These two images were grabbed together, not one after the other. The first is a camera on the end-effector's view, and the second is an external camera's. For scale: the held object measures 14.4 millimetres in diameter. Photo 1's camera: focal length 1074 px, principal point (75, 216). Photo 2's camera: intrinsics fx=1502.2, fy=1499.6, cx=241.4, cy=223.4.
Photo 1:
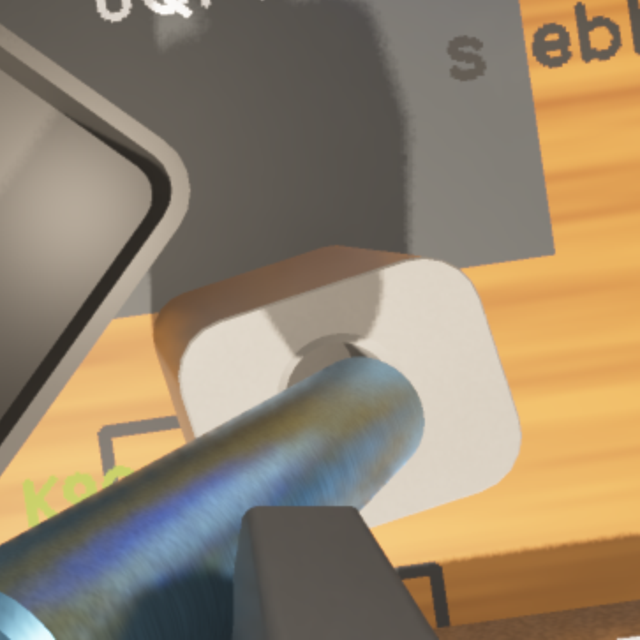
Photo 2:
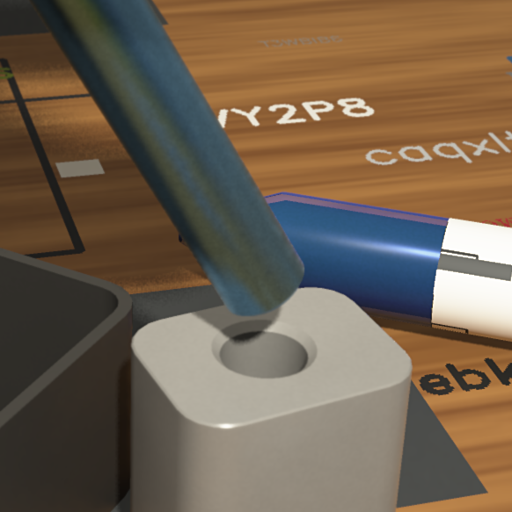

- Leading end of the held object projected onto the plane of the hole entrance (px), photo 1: (343, 397)
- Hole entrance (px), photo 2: (264, 348)
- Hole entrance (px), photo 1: (343, 399)
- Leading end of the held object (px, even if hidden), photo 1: (366, 413)
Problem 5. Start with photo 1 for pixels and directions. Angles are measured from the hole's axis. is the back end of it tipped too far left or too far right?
left
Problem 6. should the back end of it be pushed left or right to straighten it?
right
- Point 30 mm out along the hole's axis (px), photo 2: (273, 188)
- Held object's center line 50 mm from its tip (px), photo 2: (118, 47)
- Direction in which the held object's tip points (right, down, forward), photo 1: [0.49, -0.03, 0.87]
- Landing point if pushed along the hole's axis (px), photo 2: (264, 347)
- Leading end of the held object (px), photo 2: (267, 289)
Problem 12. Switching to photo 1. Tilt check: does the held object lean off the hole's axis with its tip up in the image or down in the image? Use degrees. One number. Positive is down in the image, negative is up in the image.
-2
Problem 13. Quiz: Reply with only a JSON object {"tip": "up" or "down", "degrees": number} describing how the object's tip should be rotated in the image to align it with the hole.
{"tip": "down", "degrees": 2}
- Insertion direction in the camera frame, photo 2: [-0.04, 0.88, 0.48]
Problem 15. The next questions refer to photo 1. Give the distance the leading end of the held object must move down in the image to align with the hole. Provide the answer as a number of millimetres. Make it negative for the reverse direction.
0.2
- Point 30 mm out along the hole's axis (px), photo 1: (414, 449)
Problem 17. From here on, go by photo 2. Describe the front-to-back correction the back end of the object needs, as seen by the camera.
Leaning away from the camera
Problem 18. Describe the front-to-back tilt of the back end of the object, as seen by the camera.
Leaning toward the camera
